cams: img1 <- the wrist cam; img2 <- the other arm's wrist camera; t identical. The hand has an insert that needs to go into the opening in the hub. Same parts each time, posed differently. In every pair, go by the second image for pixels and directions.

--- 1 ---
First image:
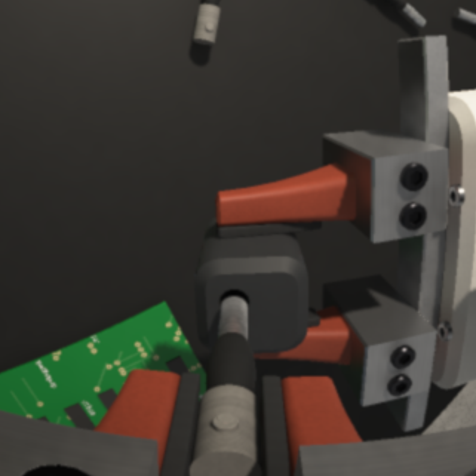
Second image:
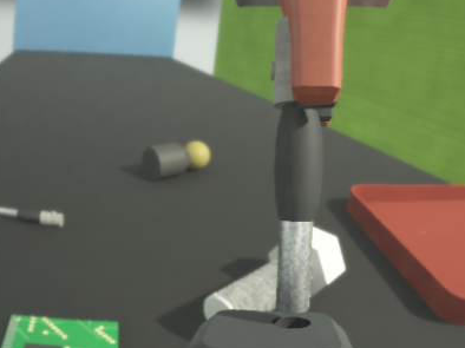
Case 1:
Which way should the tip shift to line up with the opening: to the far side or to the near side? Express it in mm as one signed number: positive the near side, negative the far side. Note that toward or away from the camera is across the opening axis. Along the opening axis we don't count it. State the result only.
0
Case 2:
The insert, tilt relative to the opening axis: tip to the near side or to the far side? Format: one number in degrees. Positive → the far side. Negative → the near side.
0
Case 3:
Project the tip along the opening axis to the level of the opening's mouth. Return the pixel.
(291, 322)

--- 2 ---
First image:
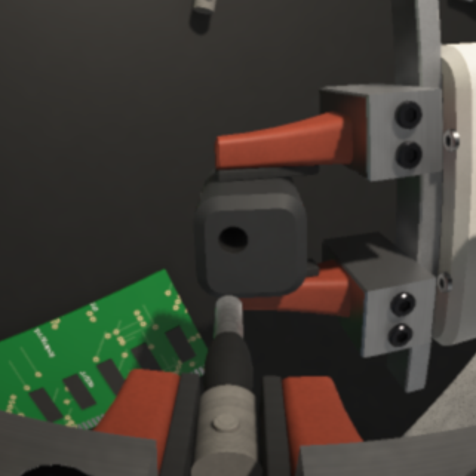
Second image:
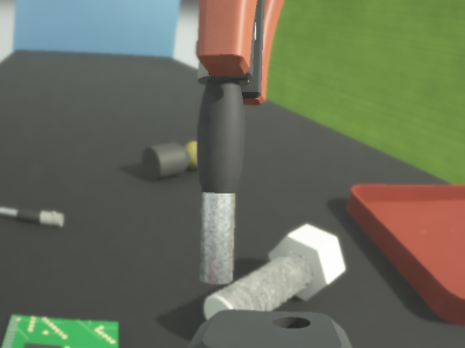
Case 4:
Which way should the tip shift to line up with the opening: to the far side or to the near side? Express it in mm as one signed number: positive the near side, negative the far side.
2
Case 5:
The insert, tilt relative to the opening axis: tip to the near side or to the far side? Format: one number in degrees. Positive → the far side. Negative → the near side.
2
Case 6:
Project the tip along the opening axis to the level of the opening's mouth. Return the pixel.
(215, 315)

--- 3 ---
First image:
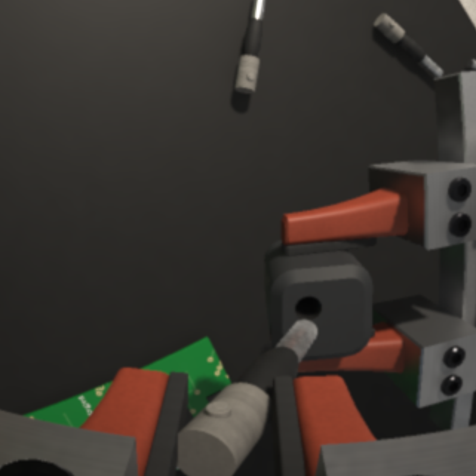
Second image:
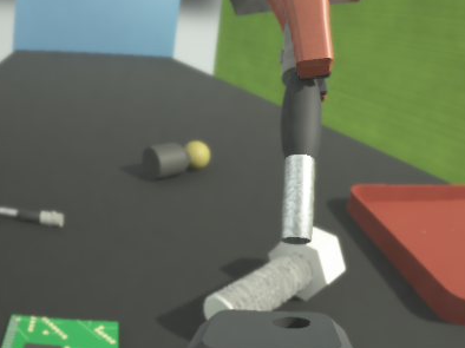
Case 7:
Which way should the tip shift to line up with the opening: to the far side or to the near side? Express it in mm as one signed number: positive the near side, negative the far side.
2
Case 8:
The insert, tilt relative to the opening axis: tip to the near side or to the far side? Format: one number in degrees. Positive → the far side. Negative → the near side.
-22
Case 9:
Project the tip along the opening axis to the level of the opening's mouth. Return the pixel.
(291, 317)

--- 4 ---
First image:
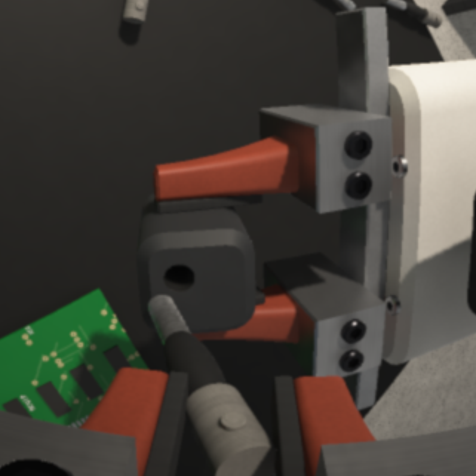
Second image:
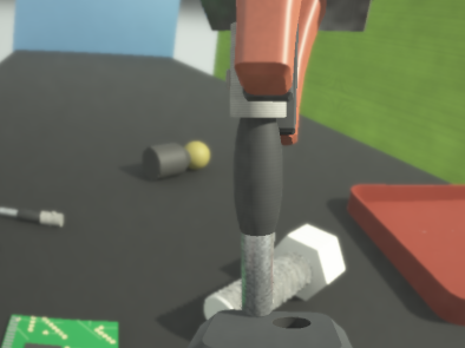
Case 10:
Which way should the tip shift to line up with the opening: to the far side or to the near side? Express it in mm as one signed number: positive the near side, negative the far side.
4
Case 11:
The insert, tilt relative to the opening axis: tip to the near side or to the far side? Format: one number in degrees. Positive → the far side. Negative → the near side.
12
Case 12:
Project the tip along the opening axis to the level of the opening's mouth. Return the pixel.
(257, 313)

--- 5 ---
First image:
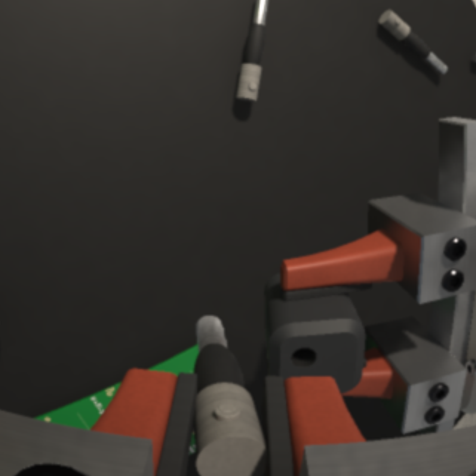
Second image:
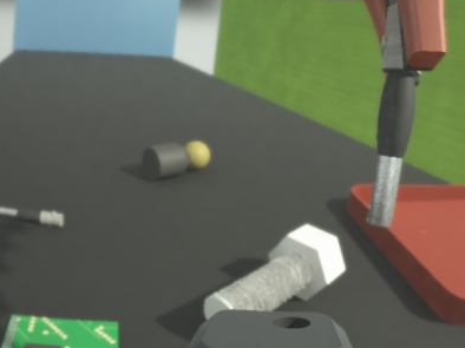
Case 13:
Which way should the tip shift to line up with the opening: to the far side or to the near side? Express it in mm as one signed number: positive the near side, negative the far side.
22
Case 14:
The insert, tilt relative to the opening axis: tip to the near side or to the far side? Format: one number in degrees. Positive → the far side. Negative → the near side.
6
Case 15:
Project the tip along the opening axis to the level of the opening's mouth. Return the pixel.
(374, 290)

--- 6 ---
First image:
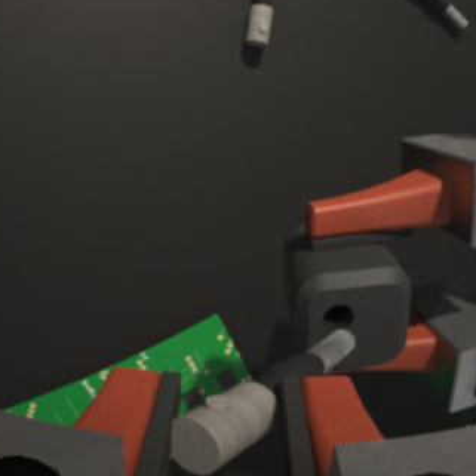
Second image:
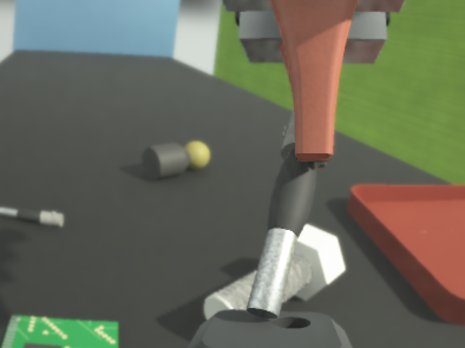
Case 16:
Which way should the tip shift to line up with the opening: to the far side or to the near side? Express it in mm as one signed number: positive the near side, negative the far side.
-1
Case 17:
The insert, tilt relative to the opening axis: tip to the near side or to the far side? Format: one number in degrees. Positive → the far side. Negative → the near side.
-33
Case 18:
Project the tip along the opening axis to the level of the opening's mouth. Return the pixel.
(261, 322)
